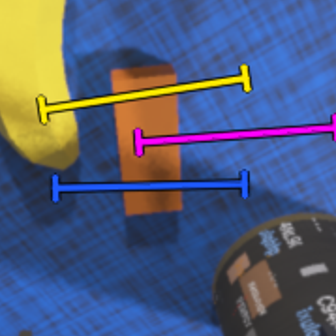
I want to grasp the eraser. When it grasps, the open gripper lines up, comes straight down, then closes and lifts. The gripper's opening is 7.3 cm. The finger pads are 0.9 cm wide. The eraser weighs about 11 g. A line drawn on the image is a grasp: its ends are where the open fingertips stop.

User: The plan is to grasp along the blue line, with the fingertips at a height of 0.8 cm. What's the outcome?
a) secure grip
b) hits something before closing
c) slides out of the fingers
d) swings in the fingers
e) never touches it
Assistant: a
